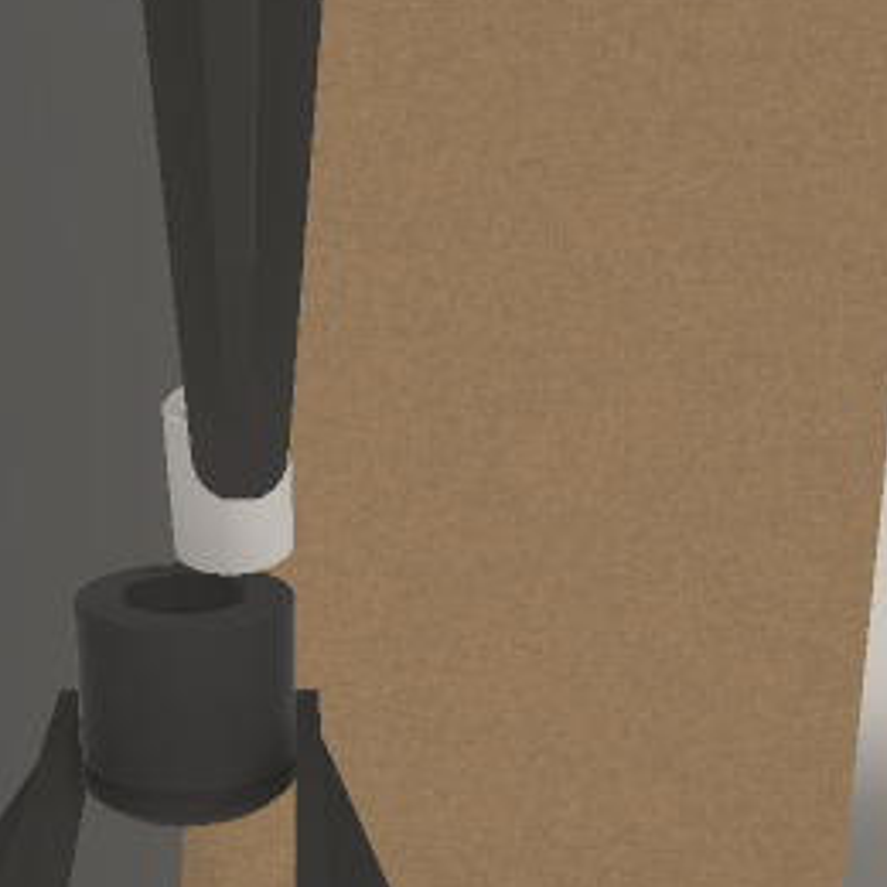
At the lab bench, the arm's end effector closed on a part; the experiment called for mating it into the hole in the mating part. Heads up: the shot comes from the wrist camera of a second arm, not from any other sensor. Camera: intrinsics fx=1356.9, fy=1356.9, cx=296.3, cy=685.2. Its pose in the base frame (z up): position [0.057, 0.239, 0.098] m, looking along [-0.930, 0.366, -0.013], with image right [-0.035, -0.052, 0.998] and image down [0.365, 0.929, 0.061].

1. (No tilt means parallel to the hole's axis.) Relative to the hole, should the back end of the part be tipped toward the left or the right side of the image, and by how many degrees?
Toward the right side, 2.5 degrees
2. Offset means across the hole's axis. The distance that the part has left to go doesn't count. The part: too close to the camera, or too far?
Too far
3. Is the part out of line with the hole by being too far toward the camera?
No
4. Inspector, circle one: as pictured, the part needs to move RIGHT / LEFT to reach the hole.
Left
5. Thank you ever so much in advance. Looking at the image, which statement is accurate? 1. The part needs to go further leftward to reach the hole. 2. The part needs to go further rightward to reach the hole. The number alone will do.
1
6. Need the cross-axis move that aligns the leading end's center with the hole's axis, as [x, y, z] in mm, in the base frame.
[12.7, 0.2, -4.7]
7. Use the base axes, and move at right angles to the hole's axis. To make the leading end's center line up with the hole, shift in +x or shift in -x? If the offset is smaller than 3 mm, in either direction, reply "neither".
+x
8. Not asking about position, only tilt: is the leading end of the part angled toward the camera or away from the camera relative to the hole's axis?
Away
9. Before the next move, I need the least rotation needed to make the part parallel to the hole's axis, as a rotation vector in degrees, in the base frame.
[-1, 1, -13]
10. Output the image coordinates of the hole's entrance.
[184, 593]
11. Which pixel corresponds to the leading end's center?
[234, 544]
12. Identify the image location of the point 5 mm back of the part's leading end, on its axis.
[232, 507]
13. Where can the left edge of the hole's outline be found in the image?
[118, 594]
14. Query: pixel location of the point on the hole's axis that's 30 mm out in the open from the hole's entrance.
[175, 322]
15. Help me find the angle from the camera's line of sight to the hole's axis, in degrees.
72.5°
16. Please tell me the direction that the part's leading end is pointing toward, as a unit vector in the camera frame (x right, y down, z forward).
[0.03, 0.82, 0.57]
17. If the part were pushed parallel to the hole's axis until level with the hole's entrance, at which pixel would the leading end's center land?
[234, 562]
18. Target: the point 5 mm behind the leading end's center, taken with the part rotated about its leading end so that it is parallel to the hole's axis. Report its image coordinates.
[233, 504]
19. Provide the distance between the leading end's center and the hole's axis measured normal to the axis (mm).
14 mm
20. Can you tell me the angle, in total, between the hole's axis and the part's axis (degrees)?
13.6°
